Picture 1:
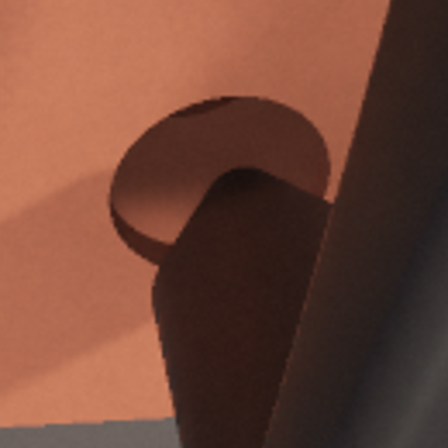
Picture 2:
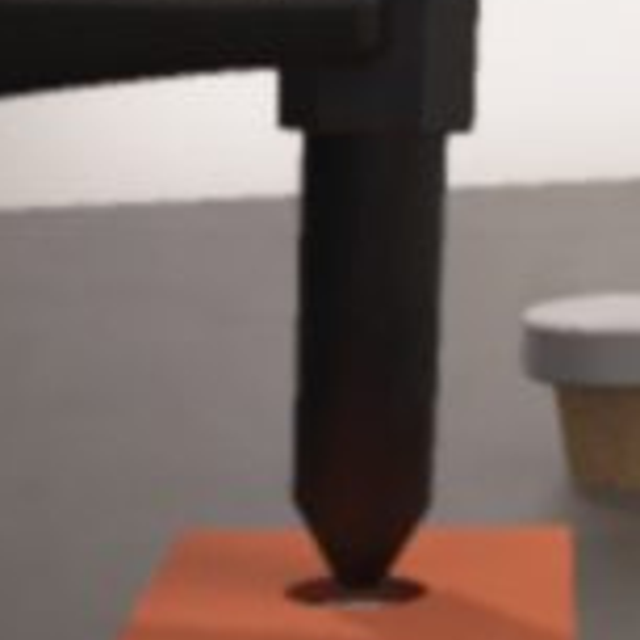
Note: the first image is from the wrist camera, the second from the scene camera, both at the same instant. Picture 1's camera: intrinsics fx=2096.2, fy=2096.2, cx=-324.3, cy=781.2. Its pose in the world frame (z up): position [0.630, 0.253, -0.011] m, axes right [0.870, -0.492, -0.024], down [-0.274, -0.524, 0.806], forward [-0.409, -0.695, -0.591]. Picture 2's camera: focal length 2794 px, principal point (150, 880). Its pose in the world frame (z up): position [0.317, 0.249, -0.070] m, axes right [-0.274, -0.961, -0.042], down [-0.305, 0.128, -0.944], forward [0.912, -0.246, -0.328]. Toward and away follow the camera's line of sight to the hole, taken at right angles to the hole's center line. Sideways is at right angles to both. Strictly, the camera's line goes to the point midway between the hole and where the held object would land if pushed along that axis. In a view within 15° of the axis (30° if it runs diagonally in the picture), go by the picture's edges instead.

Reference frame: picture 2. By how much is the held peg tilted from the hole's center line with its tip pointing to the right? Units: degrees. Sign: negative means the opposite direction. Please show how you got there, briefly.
Tip at (359, 585)
50 mm back along its center line: (374, 133)
If it were straight, that would be at (351, 134)
The difference has a component of 23.1 px to the right
At about 9.16 px/mm, that's 23.1 / 9.16 = 2.5 mm
Its back end leans asin(2.5 / 50) = 3° that way, so its tip points to the left
=> -3
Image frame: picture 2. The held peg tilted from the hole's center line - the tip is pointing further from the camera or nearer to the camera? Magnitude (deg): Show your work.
If it were straight, the held peg would be seen about 77° from end-on
It's seen about 79° from end-on
Its back end leans 79 - 77 = 2° further from the camera, so its tip points nearer to the camera
=> Nearer, 2°
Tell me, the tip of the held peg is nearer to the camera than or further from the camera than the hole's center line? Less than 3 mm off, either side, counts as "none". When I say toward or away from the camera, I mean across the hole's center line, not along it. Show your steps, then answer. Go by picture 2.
Picture 2: tip at (359, 585), hole at (356, 591)
Picture 1: tip at (239, 192), hole at (218, 188)
Let g be the gap along the axis, d the offset away from picture 2's camera, and s the offset to the right in picture 2
s ≈ 0.4 mm
In picture 2 it looks 0.7 mm out along the axis: 0.97 g + 0.23 d = 0.7
In picture 1 it looks 1.4 mm across the axis (right is positive): 0.98 d - 0.19 s = 1.4
Solving: g = 0.4 mm, d = 1.5 mm
=> none
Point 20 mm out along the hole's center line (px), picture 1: (254, 365)
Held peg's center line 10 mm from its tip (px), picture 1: (261, 282)
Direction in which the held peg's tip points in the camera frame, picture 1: [-0.02, -0.83, 0.56]
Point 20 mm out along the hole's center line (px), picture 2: (352, 416)
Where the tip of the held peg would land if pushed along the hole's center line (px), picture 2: (359, 588)
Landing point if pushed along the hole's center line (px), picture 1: (238, 190)
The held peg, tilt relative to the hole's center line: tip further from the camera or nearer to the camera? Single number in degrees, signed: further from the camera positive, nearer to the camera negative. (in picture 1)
-3
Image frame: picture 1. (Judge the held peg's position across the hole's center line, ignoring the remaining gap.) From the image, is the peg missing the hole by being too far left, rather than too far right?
No
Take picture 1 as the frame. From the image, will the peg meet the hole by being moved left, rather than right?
Yes
